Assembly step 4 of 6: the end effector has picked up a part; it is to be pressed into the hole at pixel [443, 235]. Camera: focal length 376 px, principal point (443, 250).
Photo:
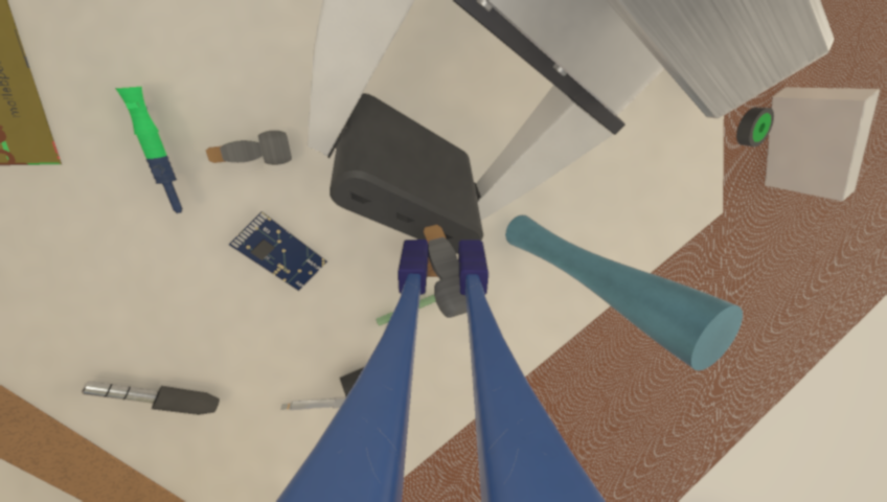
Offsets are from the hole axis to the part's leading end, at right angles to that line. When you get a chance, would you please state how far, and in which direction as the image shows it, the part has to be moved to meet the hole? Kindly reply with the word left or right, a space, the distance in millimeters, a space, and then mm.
right 5 mm
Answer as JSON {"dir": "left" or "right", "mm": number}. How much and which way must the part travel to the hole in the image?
{"dir": "right", "mm": 5}
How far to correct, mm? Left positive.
-5 mm
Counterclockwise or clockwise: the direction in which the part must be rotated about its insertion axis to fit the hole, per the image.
clockwise
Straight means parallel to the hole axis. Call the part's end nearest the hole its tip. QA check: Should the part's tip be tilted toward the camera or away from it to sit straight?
The tip should be tilted 15° away from the camera.
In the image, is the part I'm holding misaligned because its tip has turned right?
No
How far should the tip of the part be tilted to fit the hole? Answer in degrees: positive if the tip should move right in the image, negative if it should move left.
+15°
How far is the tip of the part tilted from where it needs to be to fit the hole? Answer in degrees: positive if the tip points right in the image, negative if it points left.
-15°
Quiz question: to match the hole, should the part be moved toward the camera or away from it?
Away from it
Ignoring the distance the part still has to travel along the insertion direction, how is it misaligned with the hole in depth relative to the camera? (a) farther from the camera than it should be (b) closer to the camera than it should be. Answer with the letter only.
b
